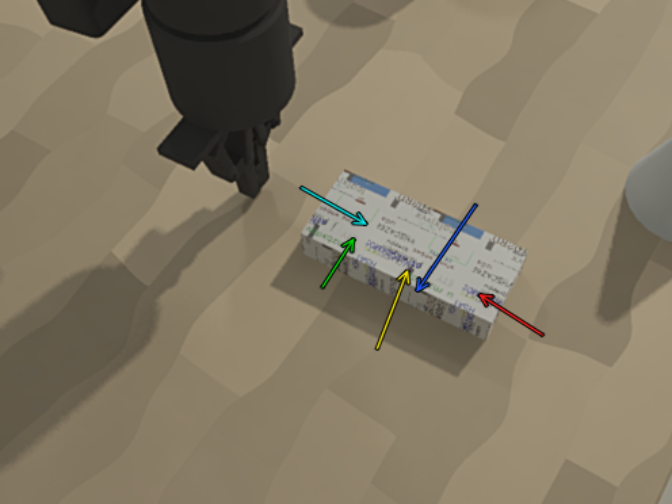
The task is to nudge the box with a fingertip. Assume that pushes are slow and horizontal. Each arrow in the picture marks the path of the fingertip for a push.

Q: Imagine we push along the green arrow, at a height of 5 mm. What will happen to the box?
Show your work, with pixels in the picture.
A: The push goes from (322, 287) to (353, 239).
In the picture, it goes mostly up.
The center of mass is at (413, 252). Projected to the push's height, it's at (412, 258).
The push's line passes left of the center of mass.
Pushing up, left of the center of mass, turns it clockwise.
Answer: It slides, and turns clockwise by about 25° (seen from above).
